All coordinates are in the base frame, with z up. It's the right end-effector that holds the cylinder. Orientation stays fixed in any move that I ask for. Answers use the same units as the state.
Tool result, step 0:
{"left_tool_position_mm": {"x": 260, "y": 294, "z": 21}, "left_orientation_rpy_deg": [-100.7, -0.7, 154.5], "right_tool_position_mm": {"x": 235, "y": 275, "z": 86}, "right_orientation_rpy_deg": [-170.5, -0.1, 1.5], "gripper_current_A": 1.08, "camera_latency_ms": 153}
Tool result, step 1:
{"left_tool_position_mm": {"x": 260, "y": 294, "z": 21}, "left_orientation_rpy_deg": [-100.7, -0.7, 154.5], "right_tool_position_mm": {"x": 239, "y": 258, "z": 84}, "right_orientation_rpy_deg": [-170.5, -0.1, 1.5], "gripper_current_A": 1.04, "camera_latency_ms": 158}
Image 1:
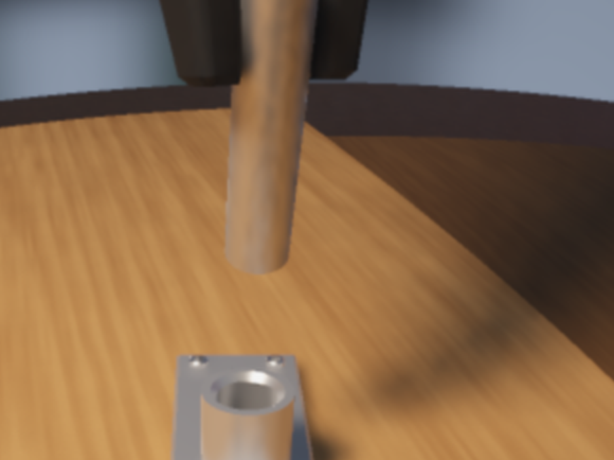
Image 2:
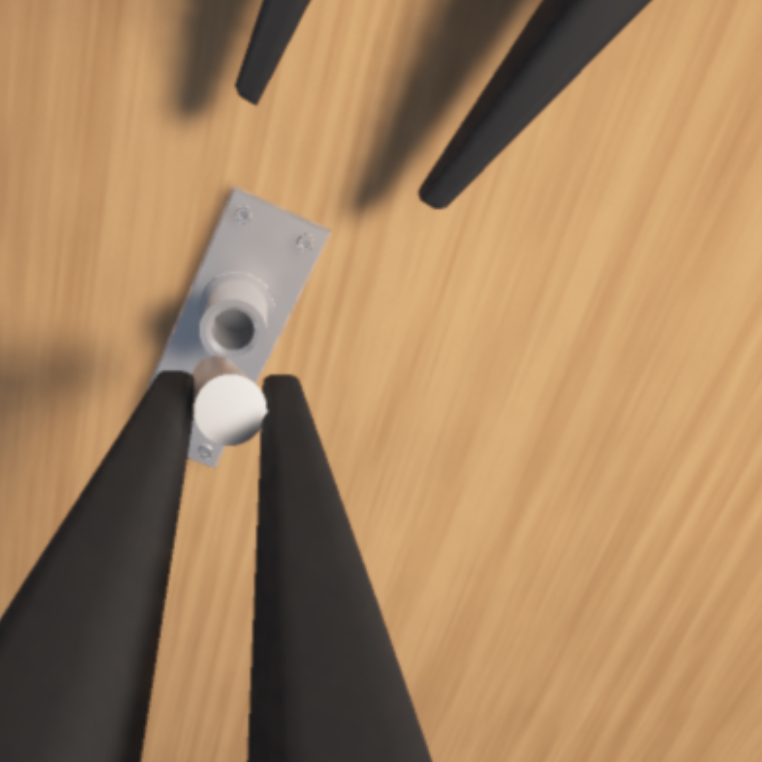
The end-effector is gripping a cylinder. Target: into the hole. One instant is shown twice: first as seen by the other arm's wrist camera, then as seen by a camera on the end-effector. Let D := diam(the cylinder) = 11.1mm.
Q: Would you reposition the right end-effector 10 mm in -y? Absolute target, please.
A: {"x": 239, "y": 248, "z": 84}
